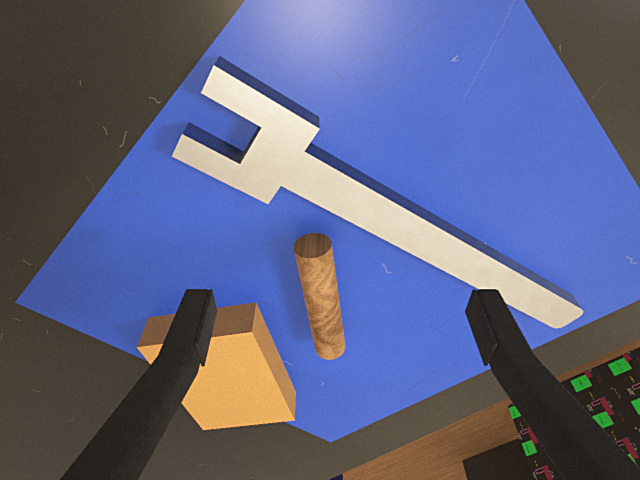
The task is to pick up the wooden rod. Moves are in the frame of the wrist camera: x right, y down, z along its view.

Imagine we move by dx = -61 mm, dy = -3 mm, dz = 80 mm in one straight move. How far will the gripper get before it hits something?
About 73 mm

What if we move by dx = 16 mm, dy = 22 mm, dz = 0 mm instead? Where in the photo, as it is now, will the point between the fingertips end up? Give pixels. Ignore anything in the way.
(387, 362)

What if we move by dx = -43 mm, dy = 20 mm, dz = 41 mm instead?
(240, 332)

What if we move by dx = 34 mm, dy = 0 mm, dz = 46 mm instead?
(410, 285)
